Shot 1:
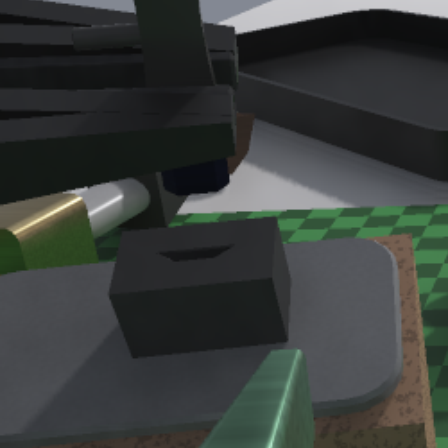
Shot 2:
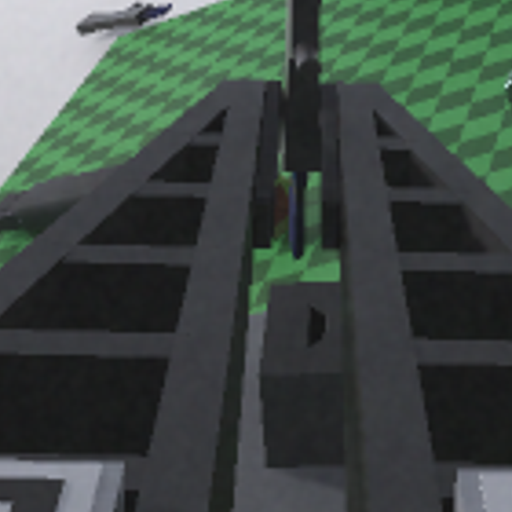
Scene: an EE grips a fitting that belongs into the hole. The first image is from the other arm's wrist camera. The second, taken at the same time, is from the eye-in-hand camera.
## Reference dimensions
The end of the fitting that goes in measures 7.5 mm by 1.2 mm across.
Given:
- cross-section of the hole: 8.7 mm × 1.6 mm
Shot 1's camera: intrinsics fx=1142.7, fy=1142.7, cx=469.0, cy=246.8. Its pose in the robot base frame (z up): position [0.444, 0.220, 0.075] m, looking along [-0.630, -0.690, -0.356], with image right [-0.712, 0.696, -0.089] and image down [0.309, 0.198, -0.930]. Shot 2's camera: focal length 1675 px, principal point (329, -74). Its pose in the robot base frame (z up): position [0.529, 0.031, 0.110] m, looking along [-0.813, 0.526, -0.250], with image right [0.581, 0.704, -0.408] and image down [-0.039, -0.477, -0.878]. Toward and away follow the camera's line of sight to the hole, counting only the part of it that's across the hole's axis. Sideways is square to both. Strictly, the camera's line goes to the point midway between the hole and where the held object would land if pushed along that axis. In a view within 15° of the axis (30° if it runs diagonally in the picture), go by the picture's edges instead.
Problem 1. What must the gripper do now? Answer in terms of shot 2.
Tilt the fitting's rear end 5.3° to the left and 6.0° toward the viewer, pivoting on its tip. Roll it 7.4° clockwise, as seen from its rear end. Shift the fitting 1.6 mm to the right and 2.1 mm toward the viewer. Then slide it straight in.
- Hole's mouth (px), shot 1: (194, 254)
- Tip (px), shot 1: (197, 190)
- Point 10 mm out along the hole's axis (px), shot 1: (175, 188)
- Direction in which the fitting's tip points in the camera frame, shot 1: [-0.05, 0.69, 0.72]
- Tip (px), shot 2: (296, 248)
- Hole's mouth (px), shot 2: (317, 325)
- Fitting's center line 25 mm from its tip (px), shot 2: (302, 19)
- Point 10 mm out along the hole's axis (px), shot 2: (311, 240)
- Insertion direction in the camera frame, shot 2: [0.06, 0.96, 0.28]
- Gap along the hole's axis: 8.1 mm
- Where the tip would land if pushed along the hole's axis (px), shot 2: (301, 316)
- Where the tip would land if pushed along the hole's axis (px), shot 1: (212, 242)

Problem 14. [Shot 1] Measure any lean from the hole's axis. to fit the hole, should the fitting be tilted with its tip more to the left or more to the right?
right

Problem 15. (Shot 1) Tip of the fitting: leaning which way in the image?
Left
